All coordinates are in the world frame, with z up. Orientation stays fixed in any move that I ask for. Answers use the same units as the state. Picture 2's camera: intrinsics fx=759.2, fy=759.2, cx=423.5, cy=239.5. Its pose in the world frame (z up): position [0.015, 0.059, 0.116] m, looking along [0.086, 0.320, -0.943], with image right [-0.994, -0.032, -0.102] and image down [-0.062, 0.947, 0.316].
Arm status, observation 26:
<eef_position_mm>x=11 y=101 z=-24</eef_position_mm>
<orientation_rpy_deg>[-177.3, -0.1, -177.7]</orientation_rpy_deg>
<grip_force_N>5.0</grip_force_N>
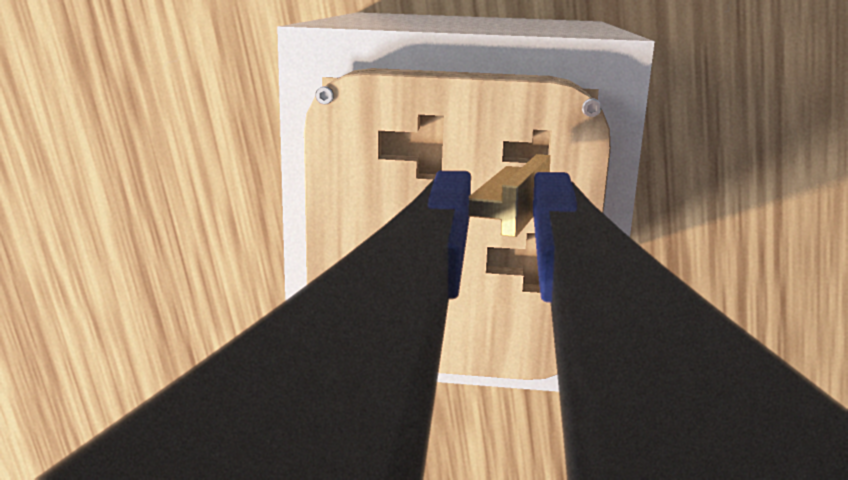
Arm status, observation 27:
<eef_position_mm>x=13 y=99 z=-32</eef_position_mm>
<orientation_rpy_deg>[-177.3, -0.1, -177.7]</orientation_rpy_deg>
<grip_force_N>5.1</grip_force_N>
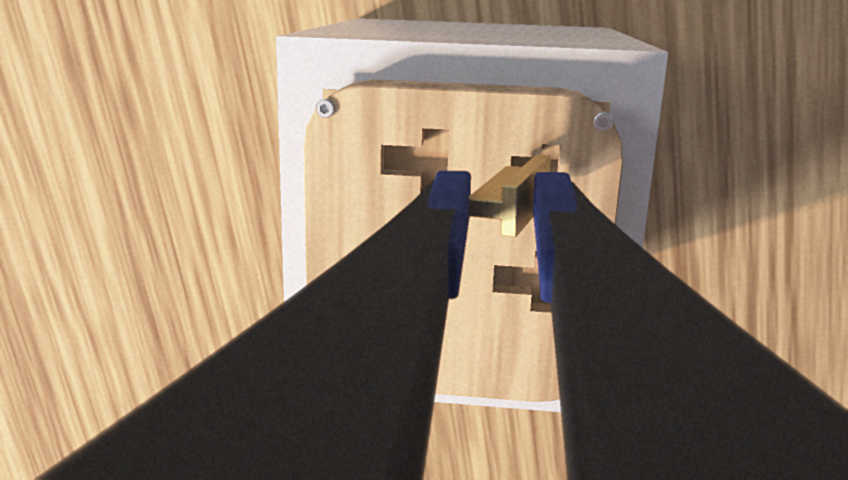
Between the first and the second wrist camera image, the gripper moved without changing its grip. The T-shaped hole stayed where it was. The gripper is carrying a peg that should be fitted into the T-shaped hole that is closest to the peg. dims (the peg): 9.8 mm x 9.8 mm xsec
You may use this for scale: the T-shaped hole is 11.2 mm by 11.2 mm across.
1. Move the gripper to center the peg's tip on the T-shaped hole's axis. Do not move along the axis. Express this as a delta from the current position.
x=-2 y=0 z=0
